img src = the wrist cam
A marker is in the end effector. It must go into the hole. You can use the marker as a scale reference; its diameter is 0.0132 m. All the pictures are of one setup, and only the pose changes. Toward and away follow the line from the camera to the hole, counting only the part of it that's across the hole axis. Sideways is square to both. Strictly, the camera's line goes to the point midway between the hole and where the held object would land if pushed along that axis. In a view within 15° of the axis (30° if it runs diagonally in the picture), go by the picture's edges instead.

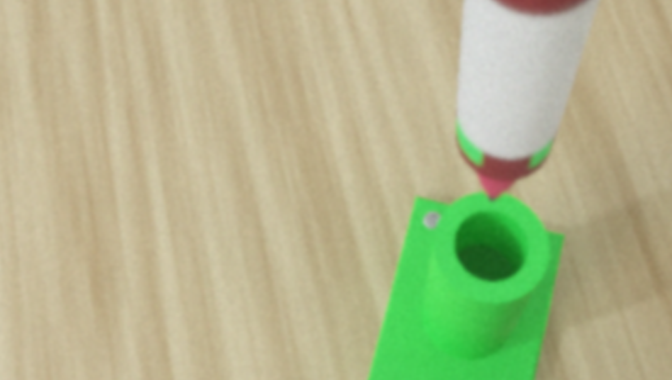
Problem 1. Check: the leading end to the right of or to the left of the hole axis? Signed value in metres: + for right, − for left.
-0.0022
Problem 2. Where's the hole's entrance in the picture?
[490, 245]
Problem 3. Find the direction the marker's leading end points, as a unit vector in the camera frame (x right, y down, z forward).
[0.15, 0.39, 0.91]

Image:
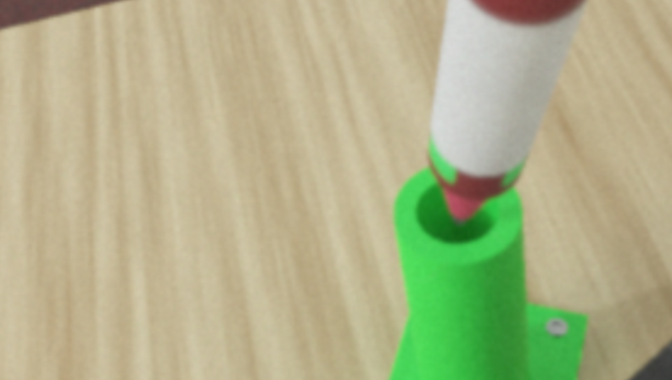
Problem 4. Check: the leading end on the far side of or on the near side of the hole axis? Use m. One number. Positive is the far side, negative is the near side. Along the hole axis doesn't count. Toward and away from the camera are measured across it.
-0.0024
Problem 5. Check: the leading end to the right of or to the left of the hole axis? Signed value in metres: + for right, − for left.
0.0001
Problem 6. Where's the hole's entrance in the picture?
[456, 210]
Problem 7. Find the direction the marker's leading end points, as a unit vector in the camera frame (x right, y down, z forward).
[0.10, 0.42, 0.90]

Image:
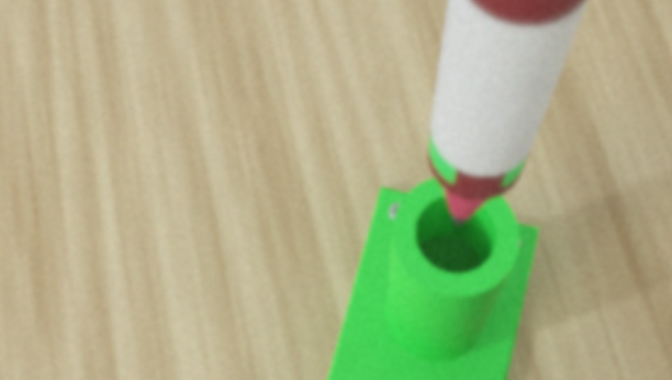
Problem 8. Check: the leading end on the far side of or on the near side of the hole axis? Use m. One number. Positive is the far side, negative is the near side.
0.0000
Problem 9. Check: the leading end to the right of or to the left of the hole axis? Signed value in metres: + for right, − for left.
0.0000
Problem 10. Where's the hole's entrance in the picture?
[455, 234]
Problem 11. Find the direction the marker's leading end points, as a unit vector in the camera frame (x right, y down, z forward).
[0.10, 0.42, 0.90]

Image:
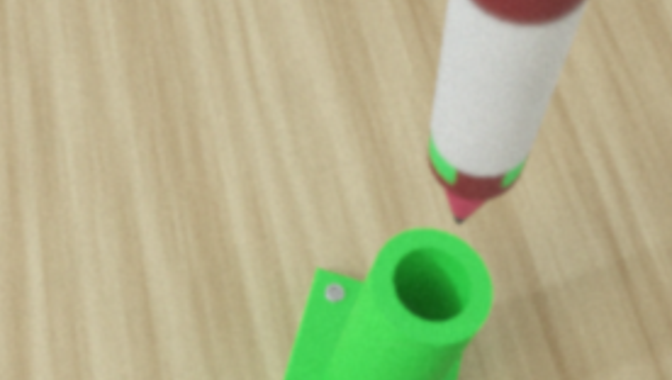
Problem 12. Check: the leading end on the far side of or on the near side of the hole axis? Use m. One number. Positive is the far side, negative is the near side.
0.0050
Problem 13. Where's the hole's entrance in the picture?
[431, 284]
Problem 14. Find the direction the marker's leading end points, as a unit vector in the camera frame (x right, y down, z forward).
[0.10, 0.42, 0.90]

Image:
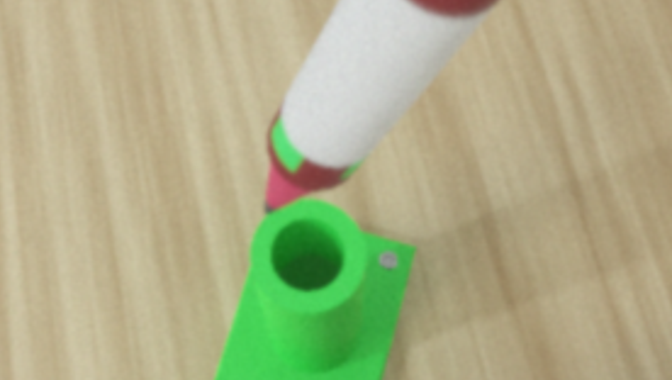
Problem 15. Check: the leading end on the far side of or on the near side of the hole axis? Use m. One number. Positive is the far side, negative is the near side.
0.0012
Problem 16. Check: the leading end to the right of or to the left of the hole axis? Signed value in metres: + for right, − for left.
-0.0057
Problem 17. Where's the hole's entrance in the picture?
[307, 254]
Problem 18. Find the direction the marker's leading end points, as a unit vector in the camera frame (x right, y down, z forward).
[-0.17, 0.41, 0.89]
